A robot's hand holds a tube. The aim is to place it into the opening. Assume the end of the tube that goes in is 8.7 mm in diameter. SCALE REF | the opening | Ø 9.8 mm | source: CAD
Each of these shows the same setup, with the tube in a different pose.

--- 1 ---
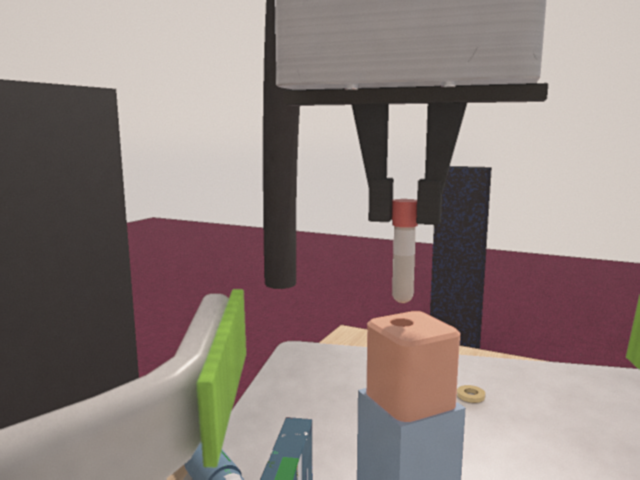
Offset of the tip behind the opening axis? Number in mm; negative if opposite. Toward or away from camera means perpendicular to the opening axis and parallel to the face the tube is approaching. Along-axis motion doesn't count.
0.0
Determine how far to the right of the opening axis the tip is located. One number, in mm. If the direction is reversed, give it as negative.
0.0
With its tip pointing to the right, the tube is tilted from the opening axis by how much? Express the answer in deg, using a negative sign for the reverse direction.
0
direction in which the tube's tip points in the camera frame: [0.00, 0.98, 0.21]

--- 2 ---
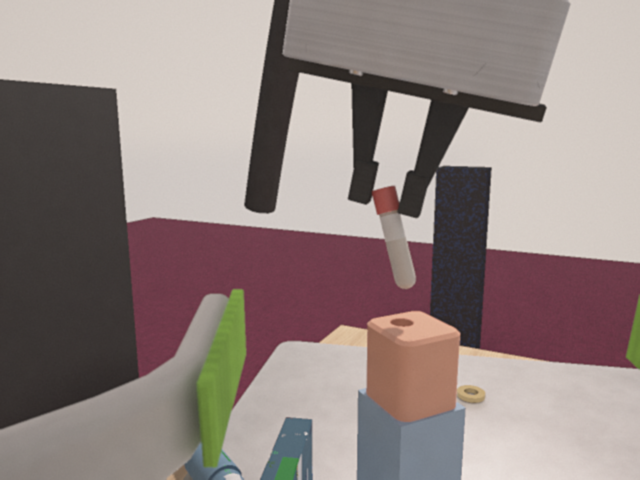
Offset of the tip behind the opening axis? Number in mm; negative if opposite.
0.9
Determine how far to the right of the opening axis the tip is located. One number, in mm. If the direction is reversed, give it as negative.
2.0
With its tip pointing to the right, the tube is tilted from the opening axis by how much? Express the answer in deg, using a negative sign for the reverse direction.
15
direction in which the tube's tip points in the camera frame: [0.24, 0.97, -0.01]

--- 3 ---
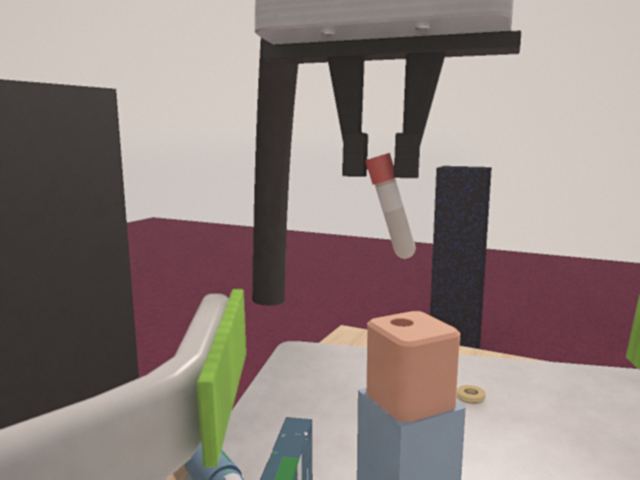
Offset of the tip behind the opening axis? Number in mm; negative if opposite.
-0.8
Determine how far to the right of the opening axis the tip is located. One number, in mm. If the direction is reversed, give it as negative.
1.5
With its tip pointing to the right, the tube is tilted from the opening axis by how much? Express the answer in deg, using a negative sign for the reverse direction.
18
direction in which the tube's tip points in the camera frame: [0.30, 0.94, 0.14]
